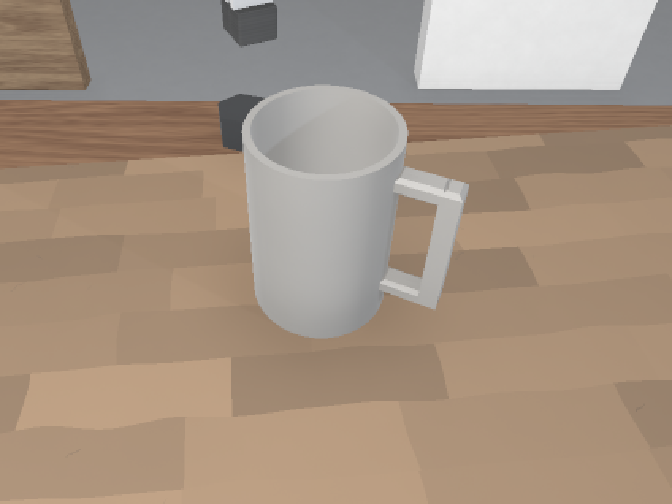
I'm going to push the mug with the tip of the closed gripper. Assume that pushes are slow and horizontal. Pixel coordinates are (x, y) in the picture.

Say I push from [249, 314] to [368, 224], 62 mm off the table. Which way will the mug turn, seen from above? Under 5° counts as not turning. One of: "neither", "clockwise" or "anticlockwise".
anticlockwise

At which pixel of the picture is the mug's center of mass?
[332, 227]

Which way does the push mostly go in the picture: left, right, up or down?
right
